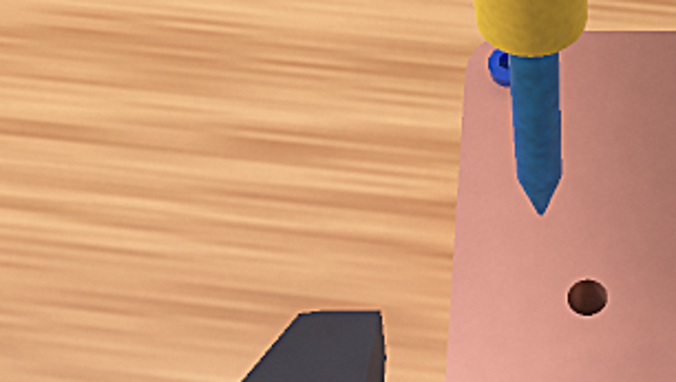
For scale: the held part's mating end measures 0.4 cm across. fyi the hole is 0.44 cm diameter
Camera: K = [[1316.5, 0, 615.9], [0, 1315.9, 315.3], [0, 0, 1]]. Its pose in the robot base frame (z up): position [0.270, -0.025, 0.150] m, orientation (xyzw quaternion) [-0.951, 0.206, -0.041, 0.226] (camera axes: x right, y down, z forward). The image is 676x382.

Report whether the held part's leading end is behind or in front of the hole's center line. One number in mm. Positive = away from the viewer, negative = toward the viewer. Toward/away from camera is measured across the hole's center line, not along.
-1.7
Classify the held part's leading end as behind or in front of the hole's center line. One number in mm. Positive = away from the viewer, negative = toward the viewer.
-1.7
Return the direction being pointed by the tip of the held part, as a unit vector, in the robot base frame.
[-0.07, -0.06, -1.00]
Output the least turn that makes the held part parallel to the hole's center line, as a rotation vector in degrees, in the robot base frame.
[3, -4, 0]
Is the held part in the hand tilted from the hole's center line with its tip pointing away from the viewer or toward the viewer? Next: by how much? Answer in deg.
4° toward
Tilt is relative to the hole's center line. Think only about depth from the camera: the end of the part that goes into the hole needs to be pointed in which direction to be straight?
Away from the camera
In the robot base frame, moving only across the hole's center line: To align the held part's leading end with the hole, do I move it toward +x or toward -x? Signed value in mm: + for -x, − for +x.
-4.1
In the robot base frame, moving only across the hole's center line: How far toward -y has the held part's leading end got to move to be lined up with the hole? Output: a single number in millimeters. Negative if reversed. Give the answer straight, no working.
-0.4
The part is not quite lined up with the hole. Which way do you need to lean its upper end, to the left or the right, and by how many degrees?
To the left, 3°
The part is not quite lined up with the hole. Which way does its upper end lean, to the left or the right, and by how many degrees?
To the right, 3°
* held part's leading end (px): [541, 213]
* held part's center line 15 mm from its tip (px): [536, 107]
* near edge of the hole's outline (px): [589, 315]
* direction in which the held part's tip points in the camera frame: [-0.02, 0.52, 0.86]
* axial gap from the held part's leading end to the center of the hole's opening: 21.1 mm
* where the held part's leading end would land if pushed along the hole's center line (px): [554, 315]
